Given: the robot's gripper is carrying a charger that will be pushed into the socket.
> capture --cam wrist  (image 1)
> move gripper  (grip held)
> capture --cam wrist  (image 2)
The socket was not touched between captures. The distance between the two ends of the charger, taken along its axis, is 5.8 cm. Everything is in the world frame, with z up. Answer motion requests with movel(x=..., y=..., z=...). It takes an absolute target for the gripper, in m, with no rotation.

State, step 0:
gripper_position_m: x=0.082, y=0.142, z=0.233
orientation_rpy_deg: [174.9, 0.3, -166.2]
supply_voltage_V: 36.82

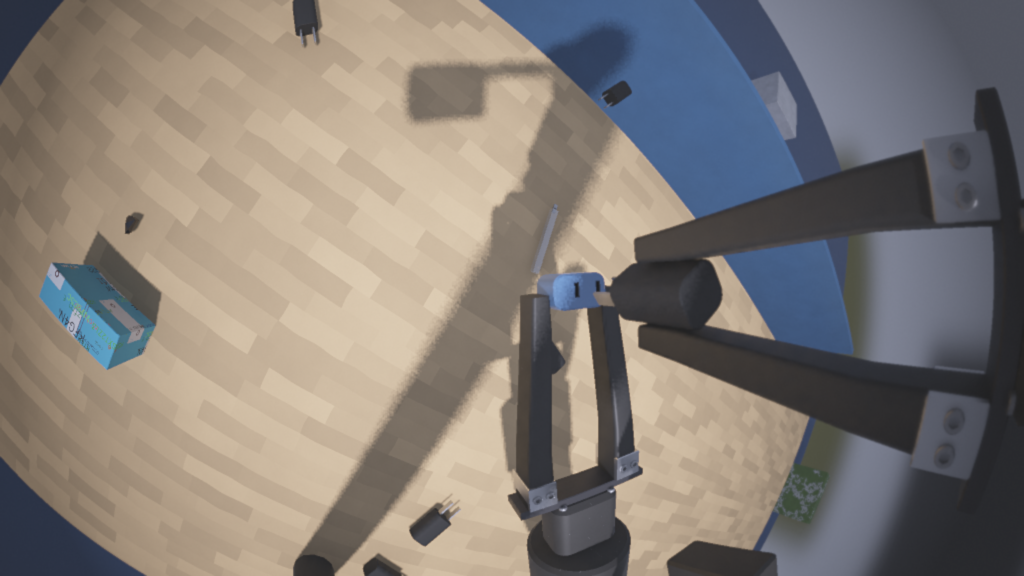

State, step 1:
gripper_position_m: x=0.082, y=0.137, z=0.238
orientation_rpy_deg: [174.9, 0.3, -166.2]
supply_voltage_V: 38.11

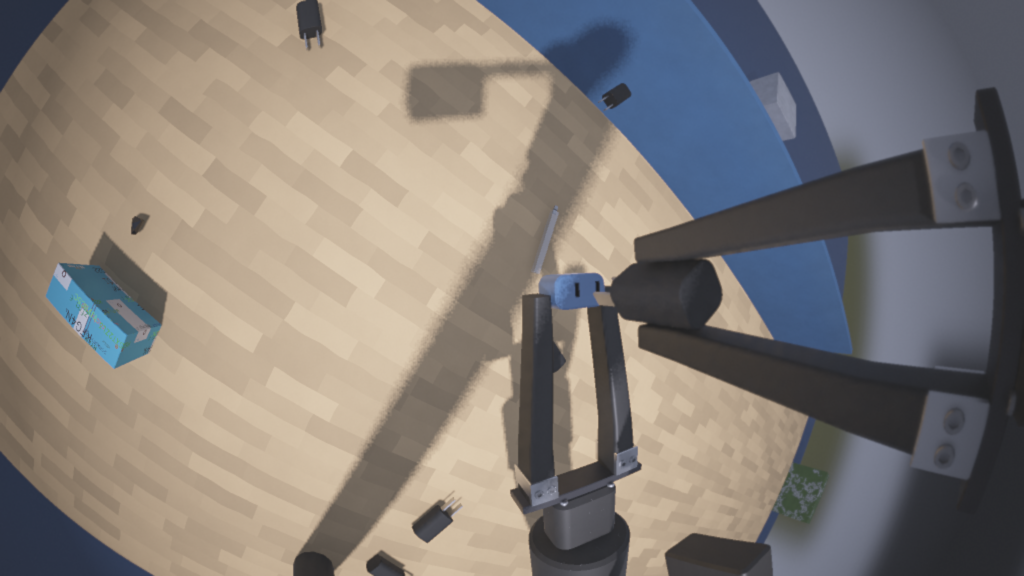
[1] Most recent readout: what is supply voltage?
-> 38.11 V

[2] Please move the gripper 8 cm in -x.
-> movel(x=0.002, y=0.137, z=0.238)

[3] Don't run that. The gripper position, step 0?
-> x=0.082, y=0.142, z=0.233

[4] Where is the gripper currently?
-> x=0.082, y=0.137, z=0.238
